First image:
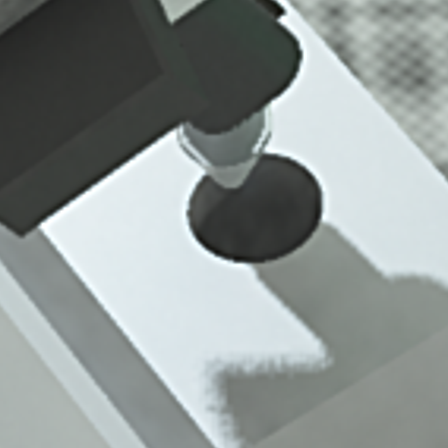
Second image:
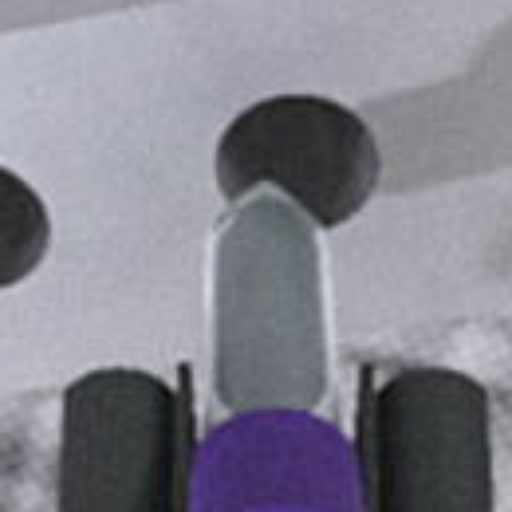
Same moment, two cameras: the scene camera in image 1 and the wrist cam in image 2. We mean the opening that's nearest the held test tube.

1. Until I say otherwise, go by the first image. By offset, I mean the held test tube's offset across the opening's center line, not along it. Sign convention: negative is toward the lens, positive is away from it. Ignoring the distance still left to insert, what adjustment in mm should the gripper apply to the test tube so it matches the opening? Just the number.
-2
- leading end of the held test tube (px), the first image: (231, 179)
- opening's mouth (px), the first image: (255, 207)
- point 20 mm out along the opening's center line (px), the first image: (228, 77)
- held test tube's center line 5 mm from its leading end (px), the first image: (227, 147)
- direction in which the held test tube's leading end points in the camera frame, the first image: [0.05, 0.60, 0.80]
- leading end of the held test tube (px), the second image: (264, 193)
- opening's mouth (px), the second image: (297, 166)
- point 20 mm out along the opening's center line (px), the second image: (299, 321)
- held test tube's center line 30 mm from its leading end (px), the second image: (273, 433)
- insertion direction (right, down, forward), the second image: [0.00, -0.63, 0.77]
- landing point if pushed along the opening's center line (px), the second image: (264, 179)
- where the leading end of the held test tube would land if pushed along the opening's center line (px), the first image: (234, 192)
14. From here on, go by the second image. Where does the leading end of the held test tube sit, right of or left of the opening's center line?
left
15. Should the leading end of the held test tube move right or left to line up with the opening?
right
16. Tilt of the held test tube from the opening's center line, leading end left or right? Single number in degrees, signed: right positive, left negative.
-1.3
